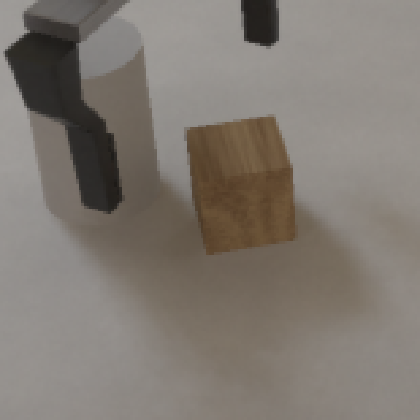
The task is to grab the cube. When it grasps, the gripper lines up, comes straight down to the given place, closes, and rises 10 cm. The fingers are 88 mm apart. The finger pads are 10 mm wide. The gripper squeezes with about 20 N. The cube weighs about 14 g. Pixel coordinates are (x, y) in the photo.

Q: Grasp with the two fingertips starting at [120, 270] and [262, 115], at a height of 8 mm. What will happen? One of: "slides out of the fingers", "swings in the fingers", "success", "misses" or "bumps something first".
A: slides out of the fingers
